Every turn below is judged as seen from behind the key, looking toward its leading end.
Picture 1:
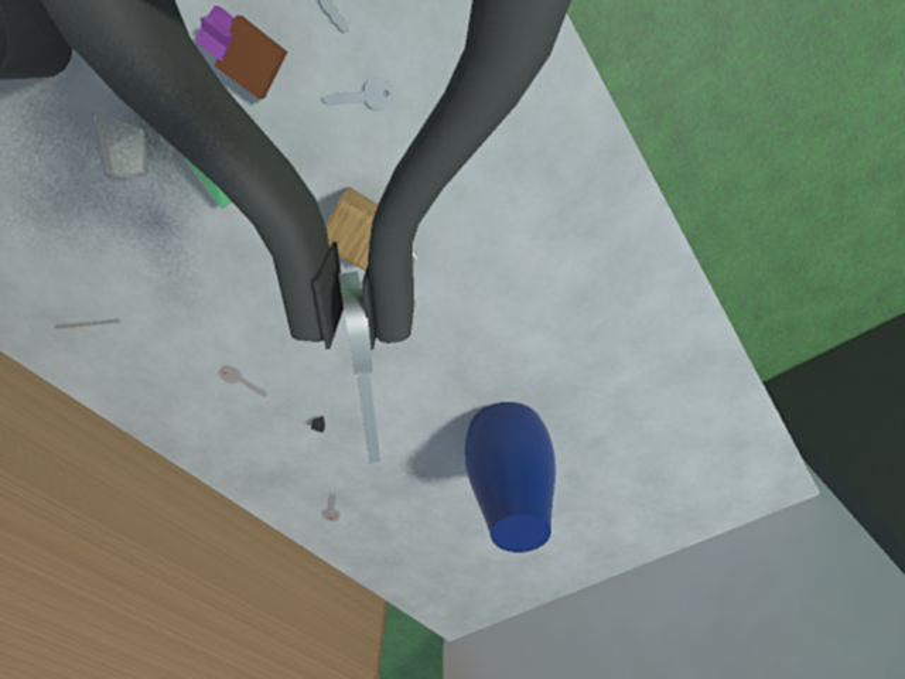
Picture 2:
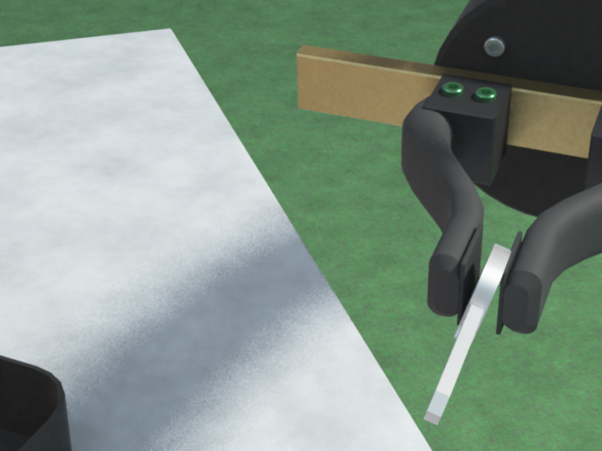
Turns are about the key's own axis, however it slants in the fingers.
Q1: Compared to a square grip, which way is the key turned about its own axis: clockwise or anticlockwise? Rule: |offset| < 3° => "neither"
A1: anticlockwise
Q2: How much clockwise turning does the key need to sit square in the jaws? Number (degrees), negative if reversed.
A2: 15
